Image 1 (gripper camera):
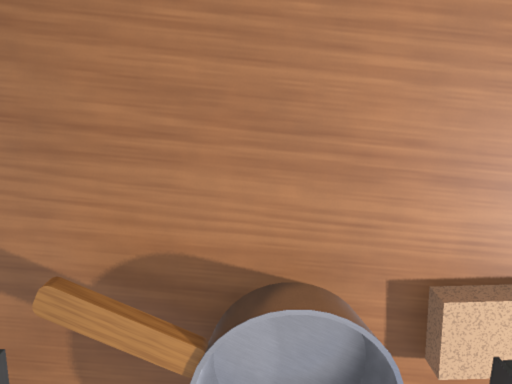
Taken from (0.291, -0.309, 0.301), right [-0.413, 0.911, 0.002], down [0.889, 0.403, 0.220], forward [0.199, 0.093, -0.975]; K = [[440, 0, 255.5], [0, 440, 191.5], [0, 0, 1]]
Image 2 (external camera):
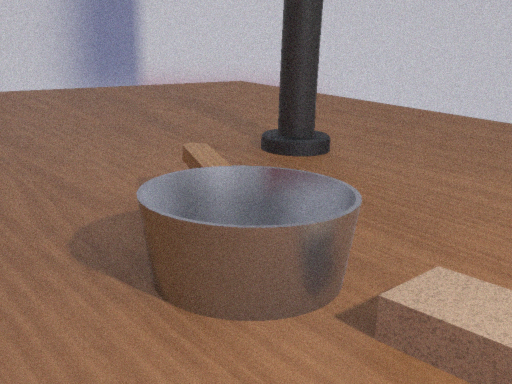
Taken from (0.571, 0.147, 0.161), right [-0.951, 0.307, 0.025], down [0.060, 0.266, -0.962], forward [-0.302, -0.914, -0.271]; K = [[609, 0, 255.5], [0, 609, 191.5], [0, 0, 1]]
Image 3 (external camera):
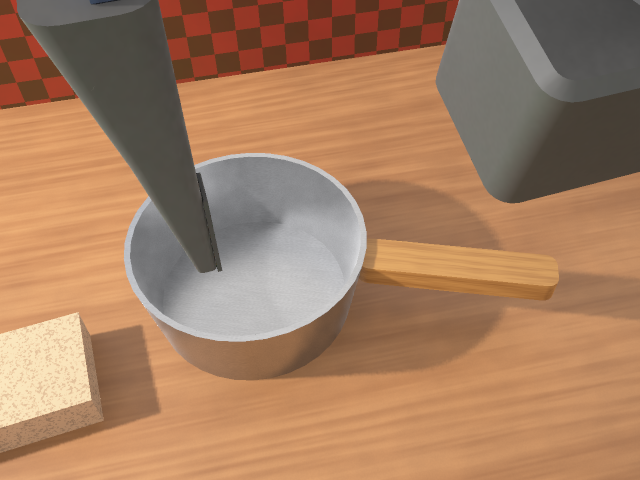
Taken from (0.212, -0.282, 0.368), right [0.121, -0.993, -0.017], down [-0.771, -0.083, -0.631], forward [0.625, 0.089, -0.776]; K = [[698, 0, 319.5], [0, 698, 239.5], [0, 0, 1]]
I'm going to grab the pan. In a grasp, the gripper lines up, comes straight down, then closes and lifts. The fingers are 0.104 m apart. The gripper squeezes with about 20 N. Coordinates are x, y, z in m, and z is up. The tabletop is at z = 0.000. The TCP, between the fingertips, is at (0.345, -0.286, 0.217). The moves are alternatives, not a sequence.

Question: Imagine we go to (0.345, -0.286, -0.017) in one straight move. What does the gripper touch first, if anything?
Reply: The table

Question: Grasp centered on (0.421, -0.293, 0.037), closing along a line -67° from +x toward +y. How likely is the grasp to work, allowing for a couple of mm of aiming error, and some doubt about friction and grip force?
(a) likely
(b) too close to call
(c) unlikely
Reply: c
